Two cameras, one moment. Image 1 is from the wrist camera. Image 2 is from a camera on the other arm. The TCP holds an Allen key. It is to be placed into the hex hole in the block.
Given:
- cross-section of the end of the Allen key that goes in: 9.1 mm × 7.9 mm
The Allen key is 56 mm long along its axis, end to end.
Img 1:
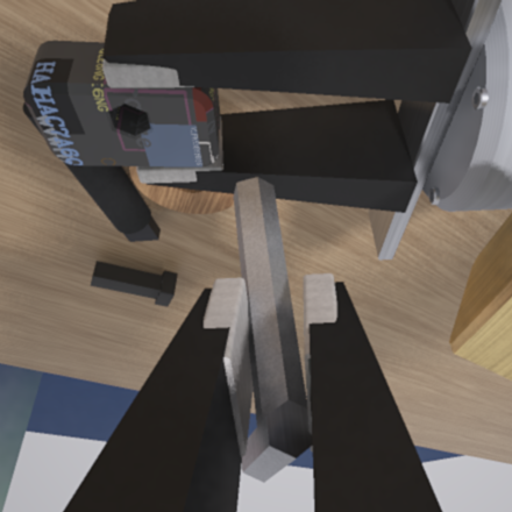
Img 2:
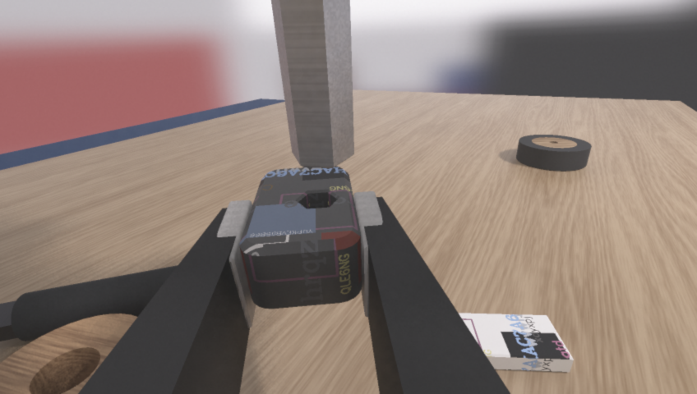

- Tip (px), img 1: (253, 189)
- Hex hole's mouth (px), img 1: (130, 122)
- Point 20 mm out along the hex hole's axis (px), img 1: (118, 188)
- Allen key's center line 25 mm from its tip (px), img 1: (266, 291)
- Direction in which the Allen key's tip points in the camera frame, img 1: [-0.16, -0.87, 0.47]
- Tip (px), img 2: (323, 156)
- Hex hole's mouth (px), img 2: (317, 198)
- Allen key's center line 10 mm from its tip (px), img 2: (317, 86)
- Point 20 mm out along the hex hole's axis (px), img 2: (310, 118)
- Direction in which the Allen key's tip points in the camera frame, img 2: [0.03, 0.83, 0.55]
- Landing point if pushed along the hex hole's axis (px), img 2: (332, 274)
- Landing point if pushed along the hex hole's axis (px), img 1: (253, 117)
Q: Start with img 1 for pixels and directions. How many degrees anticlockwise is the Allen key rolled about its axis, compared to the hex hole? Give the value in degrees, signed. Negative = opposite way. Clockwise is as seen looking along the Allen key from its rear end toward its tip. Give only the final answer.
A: -12
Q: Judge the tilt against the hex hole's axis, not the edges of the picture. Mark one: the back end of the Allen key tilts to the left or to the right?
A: right
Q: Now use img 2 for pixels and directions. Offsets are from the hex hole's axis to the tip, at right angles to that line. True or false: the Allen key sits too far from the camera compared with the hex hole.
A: False
